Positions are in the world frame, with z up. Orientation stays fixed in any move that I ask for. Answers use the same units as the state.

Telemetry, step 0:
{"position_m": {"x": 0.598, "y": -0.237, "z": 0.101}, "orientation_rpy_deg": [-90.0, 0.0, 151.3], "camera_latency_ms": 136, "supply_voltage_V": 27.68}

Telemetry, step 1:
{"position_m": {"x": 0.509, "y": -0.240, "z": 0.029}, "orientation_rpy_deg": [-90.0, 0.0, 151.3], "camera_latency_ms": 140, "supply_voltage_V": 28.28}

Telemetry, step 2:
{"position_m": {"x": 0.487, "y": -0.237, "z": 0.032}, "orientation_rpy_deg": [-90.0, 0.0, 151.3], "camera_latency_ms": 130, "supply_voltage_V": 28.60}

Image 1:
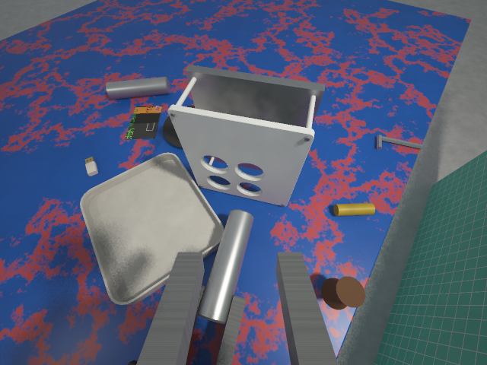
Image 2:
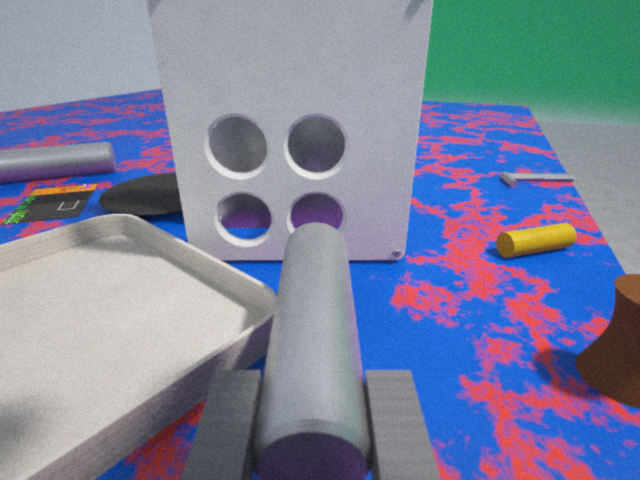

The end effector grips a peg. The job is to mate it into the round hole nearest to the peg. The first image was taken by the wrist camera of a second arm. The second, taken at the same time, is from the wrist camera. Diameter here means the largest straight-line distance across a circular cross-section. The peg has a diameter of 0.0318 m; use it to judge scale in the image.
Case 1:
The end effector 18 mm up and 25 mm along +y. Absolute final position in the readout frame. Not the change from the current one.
{"x": 0.487, "y": -0.212, "z": 0.050}
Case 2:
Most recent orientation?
[-90.0, 0.0, 151.3]
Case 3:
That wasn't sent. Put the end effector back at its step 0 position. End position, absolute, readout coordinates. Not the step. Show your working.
Now at {"x": 0.487, "y": -0.237, "z": 0.032}
Move by {"x": 0.111, "y": 0.000, "z": 0.069}
x: 0.487 + 0.111 = 0.598
y: -0.237 + 0.000 = -0.237
z: 0.032 + 0.069 = 0.101
Final answer: {"x": 0.598, "y": -0.237, "z": 0.101}
